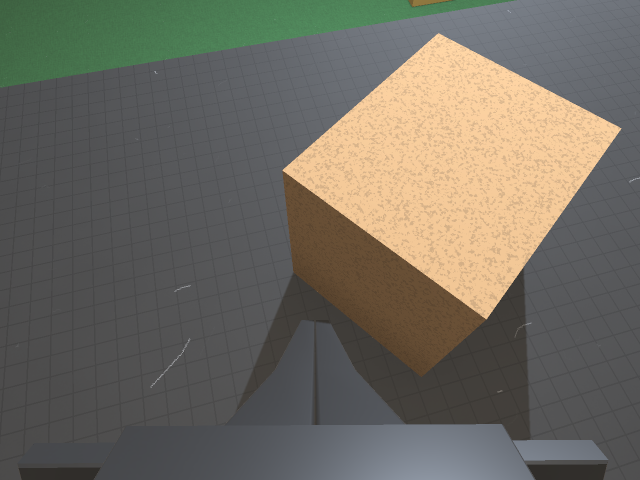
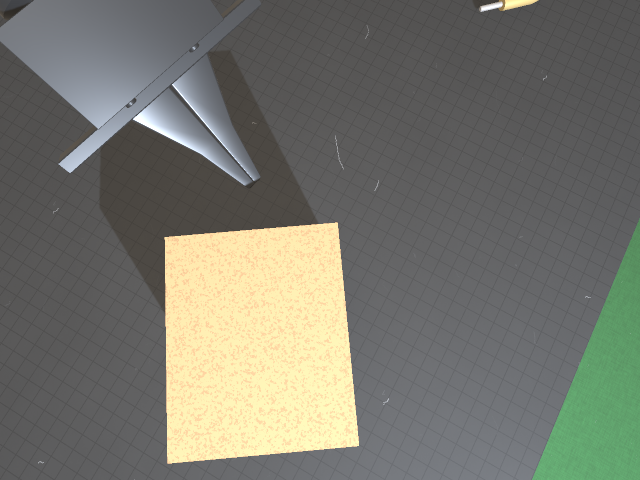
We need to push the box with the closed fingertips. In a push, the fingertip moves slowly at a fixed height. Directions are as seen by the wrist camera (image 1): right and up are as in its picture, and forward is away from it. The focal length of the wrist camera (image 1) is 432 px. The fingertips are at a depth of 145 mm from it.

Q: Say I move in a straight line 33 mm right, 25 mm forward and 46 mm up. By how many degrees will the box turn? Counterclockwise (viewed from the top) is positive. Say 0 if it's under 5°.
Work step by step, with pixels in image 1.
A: The push goes from (315, 327) to (400, 198).
In image 1, it goes mostly up.
The center of mass is at (429, 212). Projected to the push's height, it's at (443, 180).
The push's line passes left of the center of mass.
Pushing up, left of the center of mass, turns it clockwise.
Answer: -6
